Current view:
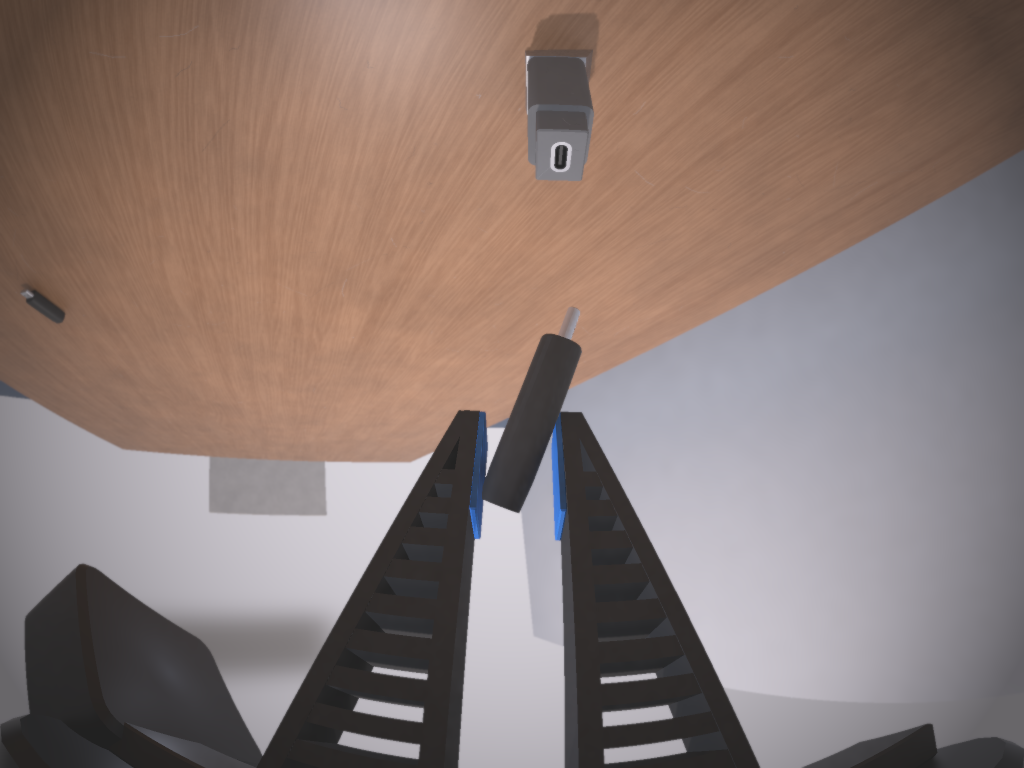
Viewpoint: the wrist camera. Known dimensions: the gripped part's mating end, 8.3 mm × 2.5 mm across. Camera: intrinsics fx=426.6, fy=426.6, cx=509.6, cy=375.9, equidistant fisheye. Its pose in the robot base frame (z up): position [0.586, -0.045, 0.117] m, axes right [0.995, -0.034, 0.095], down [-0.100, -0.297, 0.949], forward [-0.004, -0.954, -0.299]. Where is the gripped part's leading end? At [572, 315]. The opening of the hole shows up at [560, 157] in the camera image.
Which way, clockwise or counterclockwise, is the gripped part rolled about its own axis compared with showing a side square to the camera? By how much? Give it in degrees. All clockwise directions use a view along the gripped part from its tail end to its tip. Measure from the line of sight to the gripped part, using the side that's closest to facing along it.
Counterclockwise, 2°

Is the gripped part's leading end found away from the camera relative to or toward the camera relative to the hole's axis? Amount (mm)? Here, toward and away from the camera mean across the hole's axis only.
Away, 0.6 mm

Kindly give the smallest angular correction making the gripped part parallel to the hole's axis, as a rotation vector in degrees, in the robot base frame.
[-1, 20, 0]

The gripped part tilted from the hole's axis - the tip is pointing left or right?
Right

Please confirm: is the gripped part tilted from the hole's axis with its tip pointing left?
No

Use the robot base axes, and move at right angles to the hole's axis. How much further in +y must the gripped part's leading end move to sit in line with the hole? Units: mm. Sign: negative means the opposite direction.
0.5

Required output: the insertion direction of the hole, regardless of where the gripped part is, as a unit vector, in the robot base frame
[0.11, 0.00, -0.99]

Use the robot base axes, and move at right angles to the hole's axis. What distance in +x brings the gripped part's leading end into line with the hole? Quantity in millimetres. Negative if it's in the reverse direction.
-0.7

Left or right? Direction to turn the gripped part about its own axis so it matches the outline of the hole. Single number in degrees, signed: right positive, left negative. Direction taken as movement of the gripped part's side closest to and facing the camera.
-1

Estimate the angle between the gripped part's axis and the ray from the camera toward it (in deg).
65°

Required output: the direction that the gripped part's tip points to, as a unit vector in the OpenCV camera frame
[0.37, -0.90, 0.24]

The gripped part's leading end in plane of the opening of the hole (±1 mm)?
No

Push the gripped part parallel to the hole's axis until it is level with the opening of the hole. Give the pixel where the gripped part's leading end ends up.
[563, 158]

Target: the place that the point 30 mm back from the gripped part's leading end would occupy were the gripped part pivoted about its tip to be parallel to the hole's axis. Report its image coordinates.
[576, 468]
